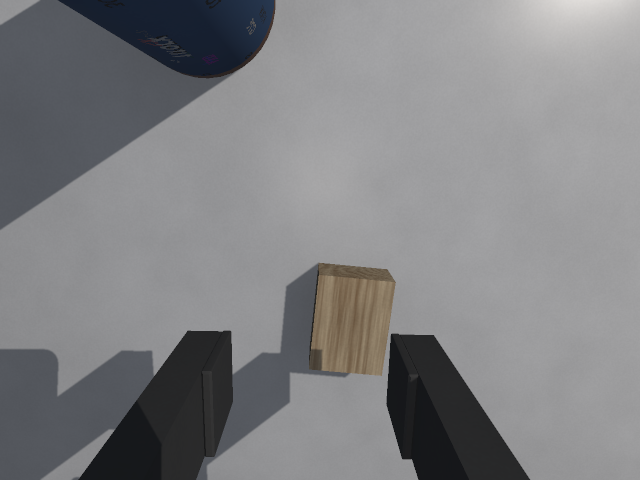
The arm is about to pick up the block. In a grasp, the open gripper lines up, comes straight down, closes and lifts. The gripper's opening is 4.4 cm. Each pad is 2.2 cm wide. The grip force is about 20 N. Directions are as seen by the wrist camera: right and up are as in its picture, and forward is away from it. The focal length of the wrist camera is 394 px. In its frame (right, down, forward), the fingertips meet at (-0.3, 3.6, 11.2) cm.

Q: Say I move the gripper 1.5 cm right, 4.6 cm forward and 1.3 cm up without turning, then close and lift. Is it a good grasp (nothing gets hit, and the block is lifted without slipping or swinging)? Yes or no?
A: Yes

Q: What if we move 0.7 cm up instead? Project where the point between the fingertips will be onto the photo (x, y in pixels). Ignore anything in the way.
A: (310, 343)

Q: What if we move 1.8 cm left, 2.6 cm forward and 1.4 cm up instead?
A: (261, 303)

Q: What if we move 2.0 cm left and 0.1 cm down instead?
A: (240, 372)
